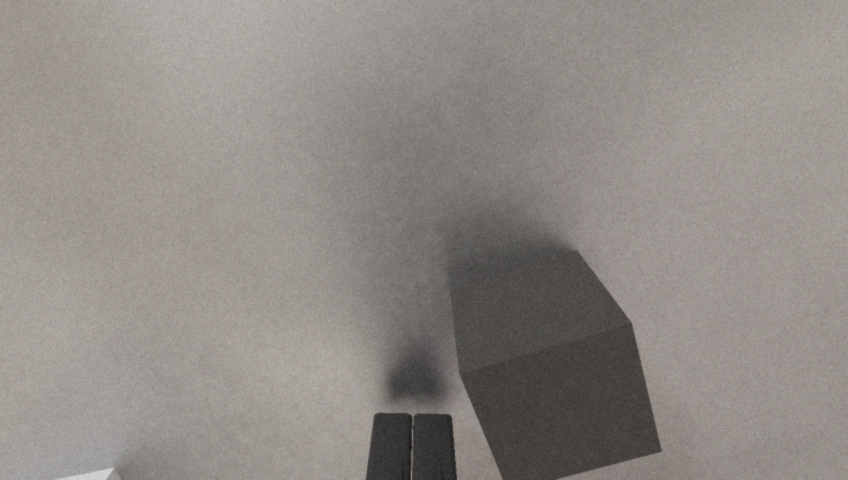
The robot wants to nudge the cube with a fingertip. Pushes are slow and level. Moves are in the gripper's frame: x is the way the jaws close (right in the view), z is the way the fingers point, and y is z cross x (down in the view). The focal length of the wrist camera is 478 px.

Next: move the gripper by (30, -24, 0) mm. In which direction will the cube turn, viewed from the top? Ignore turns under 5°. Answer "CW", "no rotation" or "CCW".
CCW
